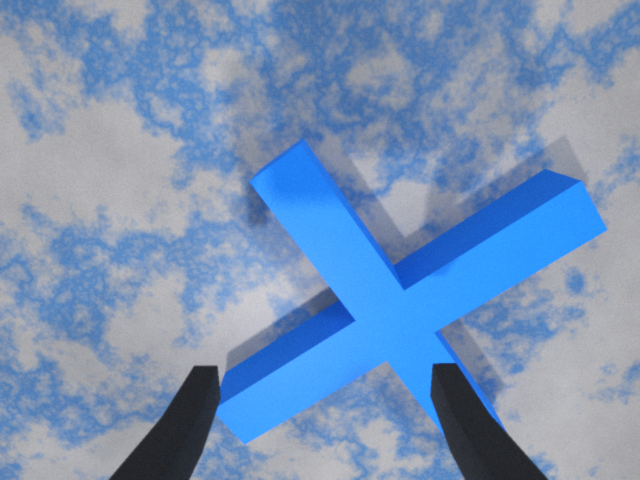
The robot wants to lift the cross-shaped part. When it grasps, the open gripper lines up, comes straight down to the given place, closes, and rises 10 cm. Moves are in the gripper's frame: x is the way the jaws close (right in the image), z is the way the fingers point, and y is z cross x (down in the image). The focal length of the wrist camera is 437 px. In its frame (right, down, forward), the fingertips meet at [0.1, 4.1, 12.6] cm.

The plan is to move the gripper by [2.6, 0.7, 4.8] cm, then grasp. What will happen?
It's held firmly, and lifts cleanly.
